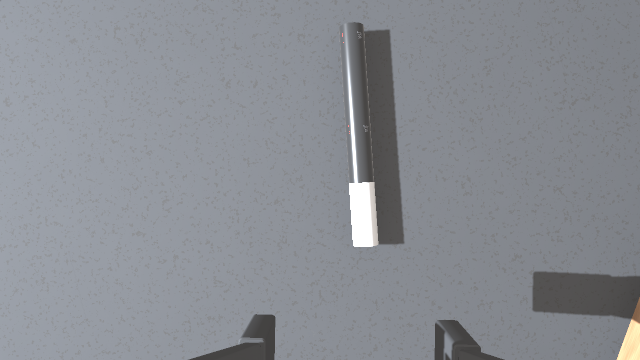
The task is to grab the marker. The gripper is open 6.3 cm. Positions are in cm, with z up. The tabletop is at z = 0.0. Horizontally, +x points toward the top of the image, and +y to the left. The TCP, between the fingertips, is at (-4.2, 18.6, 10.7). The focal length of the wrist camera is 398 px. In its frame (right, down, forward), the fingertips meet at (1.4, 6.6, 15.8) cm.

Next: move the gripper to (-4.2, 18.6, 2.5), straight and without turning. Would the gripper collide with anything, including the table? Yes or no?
No
